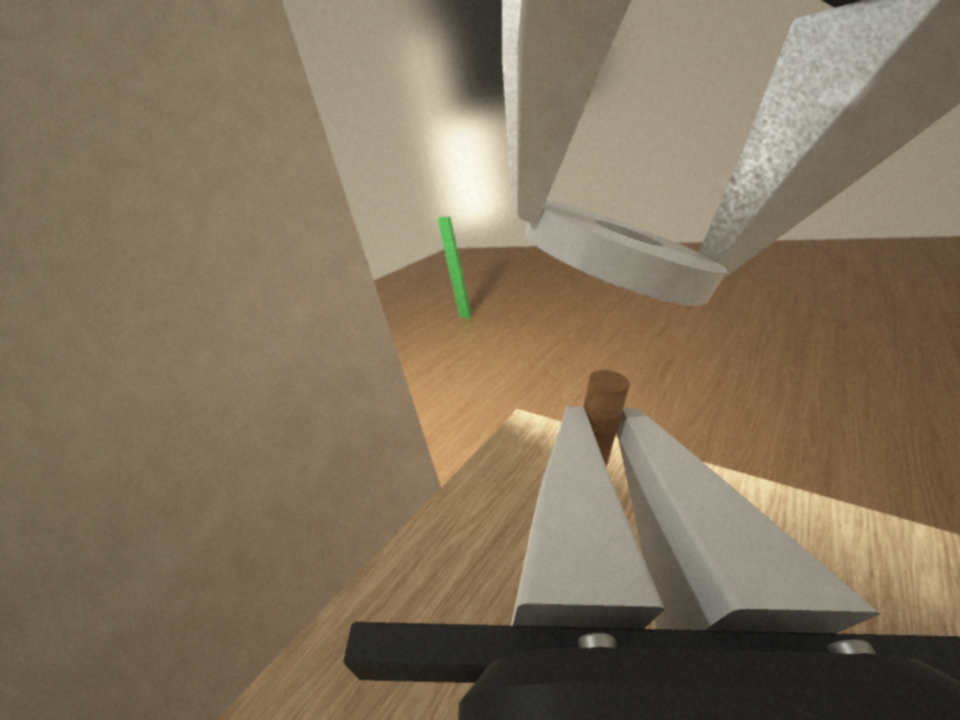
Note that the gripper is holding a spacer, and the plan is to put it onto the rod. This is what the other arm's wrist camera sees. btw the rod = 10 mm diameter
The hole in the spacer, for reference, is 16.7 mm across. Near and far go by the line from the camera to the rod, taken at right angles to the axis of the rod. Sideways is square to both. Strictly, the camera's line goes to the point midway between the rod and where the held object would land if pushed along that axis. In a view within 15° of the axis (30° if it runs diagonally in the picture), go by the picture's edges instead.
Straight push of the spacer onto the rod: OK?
Not yet. Tilt the spacer's back end 14° left and 7° towards the camera, pivoting on its leading end. Shift the spacer 0.0053 m right and 0.0084 m towards the camera. Then push it straight on.
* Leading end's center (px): (613, 262)
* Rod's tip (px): (609, 380)
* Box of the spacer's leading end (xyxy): [525, 228, 706, 306]
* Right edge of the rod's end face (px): (629, 384)
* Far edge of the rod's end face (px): (611, 370)
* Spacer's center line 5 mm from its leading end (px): (622, 242)
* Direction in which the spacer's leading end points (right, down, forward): [-0.28, 0.82, 0.50]
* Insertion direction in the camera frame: [-0.02, 0.85, 0.53]
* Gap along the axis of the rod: 0.0277 m
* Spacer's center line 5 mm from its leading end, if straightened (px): (617, 241)
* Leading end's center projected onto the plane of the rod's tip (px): (592, 360)
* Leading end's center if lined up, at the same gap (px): (634, 276)
